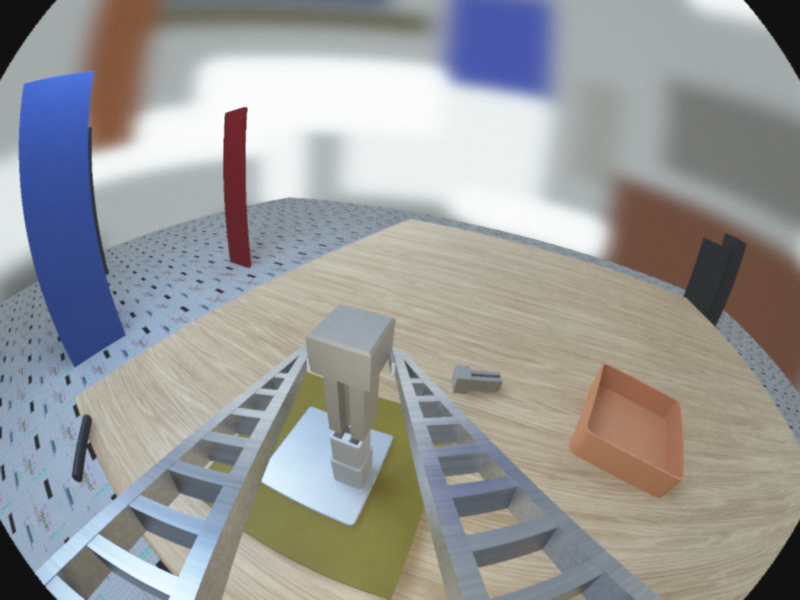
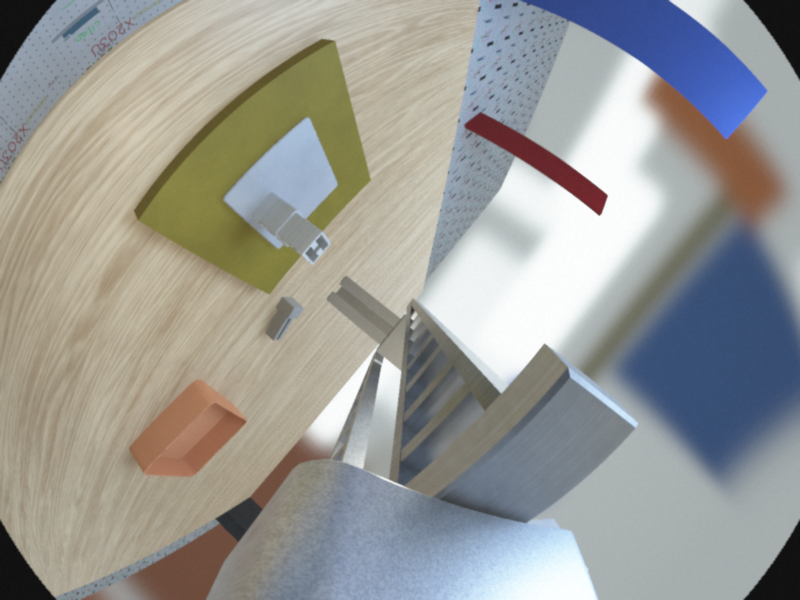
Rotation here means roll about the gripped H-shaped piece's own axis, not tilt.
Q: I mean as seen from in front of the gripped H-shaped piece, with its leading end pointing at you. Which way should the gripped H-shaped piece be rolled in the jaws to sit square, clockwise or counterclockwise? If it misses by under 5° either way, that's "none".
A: clockwise
